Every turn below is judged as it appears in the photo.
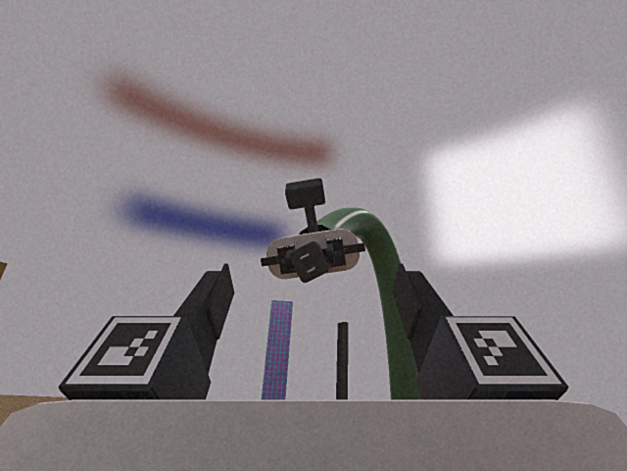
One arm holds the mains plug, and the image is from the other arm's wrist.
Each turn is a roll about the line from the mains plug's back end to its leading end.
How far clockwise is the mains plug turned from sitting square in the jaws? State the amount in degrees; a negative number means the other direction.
-18
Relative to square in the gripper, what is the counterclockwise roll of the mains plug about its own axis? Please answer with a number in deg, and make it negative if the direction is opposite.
18
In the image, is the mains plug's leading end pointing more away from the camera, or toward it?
toward
